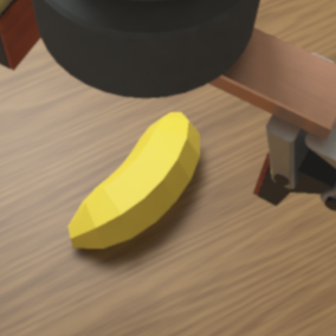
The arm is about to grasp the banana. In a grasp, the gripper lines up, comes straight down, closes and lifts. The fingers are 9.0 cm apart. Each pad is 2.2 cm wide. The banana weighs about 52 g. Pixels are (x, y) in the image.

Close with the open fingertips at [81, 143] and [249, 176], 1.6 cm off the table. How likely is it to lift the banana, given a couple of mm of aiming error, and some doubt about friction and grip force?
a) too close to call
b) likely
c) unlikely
a
